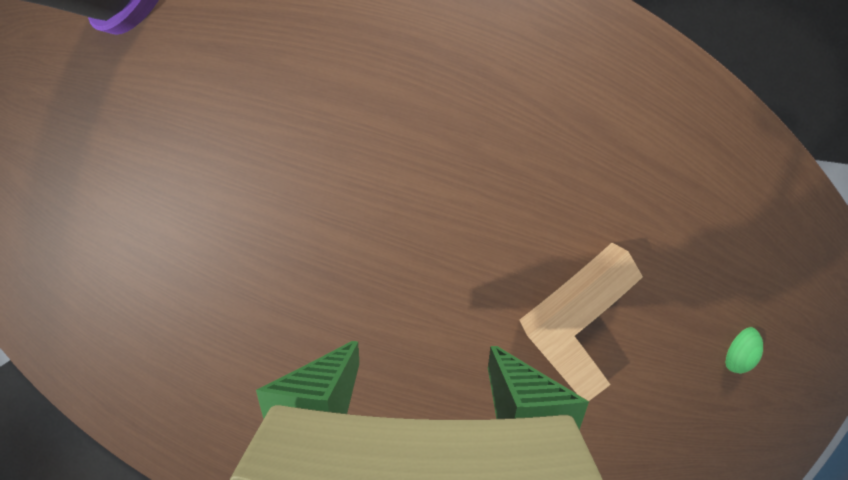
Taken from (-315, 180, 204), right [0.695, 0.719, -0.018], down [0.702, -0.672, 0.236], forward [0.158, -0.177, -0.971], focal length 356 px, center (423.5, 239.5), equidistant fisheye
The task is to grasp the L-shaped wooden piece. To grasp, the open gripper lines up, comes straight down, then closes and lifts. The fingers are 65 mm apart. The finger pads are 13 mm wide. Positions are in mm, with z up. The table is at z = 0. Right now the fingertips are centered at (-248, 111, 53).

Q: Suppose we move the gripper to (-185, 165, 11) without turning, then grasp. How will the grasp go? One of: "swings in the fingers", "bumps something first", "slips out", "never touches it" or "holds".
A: holds

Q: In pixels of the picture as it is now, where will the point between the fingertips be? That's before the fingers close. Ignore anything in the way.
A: (554, 327)

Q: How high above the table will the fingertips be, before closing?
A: 11 mm

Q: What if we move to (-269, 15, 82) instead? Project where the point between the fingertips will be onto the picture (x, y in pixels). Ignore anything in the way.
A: (266, 452)

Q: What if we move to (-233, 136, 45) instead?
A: (478, 337)

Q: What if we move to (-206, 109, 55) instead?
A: (474, 405)

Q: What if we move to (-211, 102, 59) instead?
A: (458, 413)

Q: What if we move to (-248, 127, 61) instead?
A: (448, 345)

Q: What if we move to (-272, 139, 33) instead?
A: (430, 272)

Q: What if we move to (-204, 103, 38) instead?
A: (466, 395)

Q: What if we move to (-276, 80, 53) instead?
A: (341, 356)
